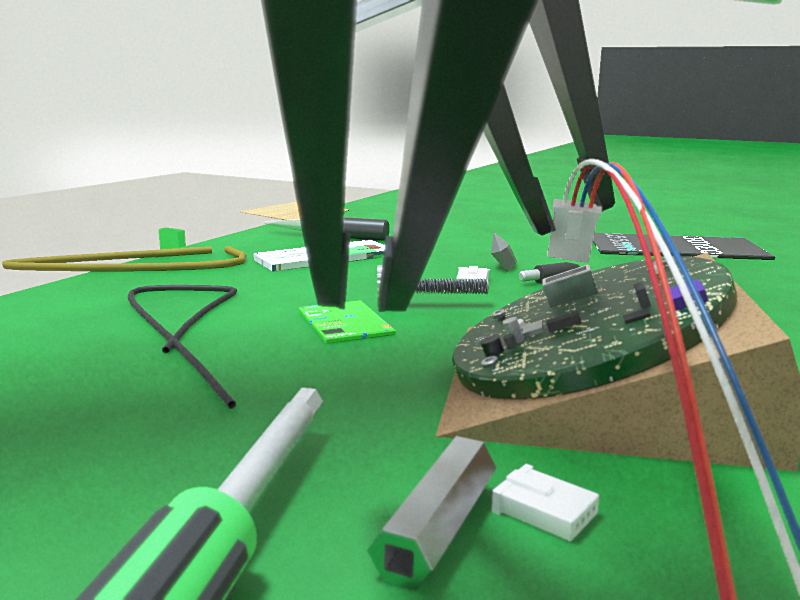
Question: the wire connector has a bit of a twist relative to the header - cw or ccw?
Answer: cw
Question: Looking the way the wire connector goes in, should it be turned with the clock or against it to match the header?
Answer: Against it
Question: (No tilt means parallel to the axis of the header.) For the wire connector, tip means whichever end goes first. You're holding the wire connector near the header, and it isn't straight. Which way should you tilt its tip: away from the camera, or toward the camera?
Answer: toward
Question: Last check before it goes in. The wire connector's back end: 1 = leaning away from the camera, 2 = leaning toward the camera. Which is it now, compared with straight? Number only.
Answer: 2
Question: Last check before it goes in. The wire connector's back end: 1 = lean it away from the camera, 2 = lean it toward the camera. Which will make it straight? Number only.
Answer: 1
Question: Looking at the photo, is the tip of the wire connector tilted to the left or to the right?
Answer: To the left.
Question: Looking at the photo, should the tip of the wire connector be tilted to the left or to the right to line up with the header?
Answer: To the right.
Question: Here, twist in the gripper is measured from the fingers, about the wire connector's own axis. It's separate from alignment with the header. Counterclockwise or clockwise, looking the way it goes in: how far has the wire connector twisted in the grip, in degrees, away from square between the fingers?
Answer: clockwise, 27 degrees
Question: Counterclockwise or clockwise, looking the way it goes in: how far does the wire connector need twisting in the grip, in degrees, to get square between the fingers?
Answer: counterclockwise, 27 degrees
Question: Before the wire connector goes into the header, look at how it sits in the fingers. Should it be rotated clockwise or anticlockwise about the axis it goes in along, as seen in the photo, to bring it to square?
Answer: It should be rotated anticlockwise.
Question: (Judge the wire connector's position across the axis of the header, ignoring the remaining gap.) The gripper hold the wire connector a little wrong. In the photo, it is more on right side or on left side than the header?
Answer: Right side
